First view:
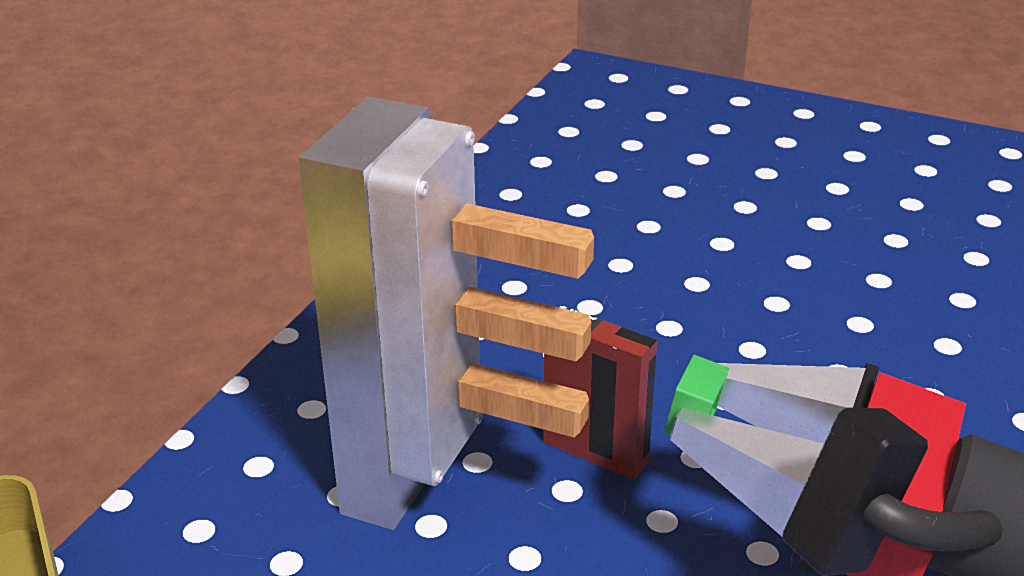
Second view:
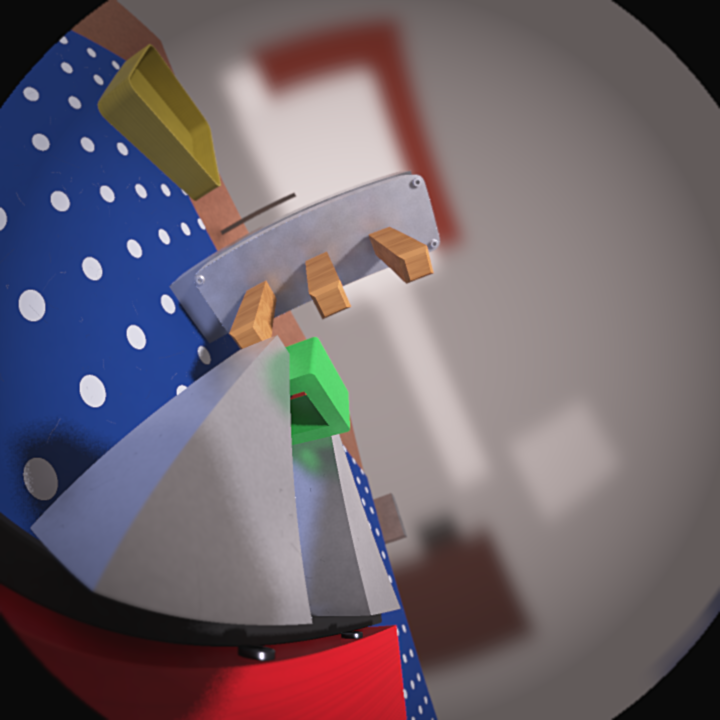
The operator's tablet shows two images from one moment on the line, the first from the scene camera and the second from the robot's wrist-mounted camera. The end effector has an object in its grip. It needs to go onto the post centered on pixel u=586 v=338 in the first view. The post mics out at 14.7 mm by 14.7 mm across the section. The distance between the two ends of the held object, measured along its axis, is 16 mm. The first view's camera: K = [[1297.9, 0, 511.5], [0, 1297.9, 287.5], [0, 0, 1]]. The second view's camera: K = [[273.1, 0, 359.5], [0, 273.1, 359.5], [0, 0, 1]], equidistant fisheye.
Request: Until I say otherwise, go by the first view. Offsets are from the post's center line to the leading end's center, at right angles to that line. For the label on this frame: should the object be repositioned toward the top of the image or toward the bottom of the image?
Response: Top

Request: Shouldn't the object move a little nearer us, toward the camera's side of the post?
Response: Yes

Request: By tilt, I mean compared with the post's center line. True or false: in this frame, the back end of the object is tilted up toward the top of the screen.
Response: False

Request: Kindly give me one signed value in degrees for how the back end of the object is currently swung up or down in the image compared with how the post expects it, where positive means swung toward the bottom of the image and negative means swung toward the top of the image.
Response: +7°

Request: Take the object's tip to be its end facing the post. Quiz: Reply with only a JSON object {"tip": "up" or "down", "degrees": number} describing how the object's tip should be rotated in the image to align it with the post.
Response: {"tip": "down", "degrees": 7}

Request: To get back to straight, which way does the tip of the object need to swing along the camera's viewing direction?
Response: Away from the camera
